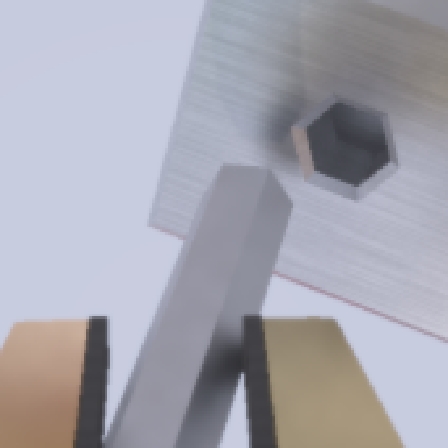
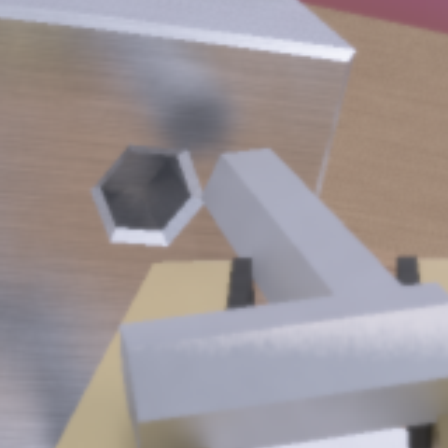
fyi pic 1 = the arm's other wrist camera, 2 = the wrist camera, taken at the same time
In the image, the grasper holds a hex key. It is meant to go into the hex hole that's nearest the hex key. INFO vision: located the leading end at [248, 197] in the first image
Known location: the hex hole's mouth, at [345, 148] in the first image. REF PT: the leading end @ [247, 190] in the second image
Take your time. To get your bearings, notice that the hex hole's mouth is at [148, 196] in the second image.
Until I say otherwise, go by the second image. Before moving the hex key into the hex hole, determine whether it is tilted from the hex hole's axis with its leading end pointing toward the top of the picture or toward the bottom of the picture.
Down

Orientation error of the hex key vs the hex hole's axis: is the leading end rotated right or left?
Right

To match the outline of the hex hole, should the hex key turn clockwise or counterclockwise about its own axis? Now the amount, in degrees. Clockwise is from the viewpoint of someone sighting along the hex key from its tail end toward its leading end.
Clockwise, 15°

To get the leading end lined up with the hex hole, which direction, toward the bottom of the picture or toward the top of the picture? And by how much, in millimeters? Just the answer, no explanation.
Down, 3.2 mm
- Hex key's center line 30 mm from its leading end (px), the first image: [184, 379]
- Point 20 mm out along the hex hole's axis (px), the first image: [299, 219]
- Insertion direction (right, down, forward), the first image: [0.32, -0.47, 0.82]
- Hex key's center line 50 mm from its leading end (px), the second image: [381, 358]
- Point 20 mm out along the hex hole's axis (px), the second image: [197, 278]
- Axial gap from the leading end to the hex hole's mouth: 9.2 mm
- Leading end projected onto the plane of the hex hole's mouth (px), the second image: [222, 157]
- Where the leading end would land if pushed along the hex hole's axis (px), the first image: [272, 166]

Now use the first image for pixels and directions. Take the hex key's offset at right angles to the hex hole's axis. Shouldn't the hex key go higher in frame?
Yes

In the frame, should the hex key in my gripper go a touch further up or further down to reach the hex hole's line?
up
